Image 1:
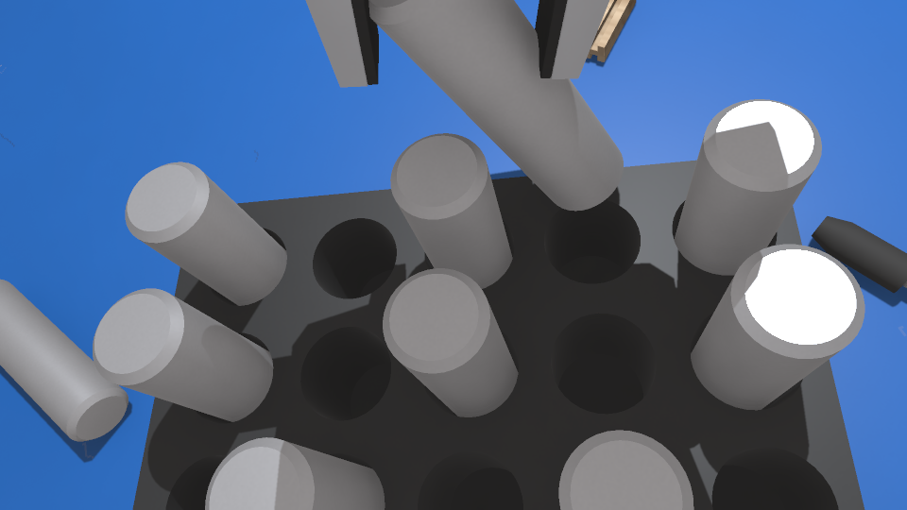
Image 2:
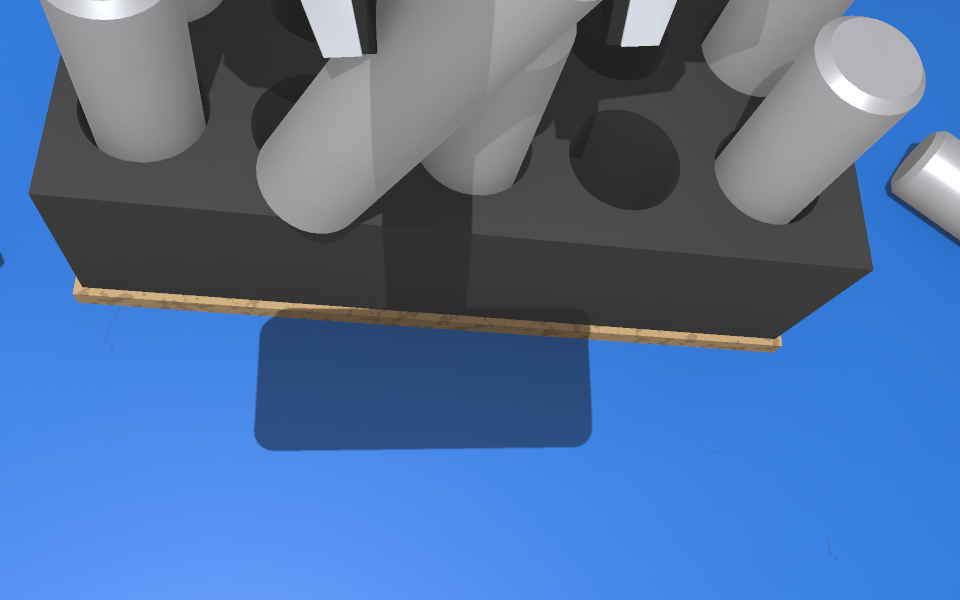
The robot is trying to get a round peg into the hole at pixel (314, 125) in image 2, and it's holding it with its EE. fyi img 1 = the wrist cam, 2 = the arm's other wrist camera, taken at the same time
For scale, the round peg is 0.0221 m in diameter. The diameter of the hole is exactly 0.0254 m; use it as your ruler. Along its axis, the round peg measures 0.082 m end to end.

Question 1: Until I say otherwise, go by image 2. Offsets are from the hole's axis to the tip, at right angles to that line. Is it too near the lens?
Yes
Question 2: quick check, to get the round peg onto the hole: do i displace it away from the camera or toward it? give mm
away from the camera, 16.6 mm
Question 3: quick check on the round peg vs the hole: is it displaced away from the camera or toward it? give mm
toward the camera, 16.6 mm
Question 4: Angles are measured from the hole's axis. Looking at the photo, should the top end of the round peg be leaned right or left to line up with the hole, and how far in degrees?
Left, 21.7°
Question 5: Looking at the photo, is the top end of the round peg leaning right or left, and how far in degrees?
Right, 21.7°
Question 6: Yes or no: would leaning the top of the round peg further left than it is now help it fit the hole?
yes
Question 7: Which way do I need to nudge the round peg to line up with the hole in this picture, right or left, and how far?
Right, 1.0 mm
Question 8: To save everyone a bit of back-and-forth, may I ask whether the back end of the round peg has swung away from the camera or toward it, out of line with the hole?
Toward
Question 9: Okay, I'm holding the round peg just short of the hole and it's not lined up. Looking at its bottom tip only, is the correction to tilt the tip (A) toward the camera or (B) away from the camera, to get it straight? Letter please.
A
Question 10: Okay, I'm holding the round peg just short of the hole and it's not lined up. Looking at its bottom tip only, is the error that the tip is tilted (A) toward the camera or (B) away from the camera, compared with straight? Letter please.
B
